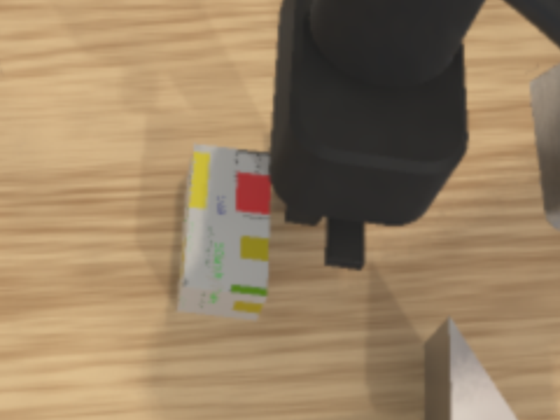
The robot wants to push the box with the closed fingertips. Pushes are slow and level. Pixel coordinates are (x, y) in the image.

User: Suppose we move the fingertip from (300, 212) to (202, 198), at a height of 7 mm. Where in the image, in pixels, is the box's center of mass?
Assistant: (224, 230)

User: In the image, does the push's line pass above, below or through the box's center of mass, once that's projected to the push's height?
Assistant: Above it

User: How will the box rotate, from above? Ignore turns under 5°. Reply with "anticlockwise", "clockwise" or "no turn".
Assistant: anticlockwise
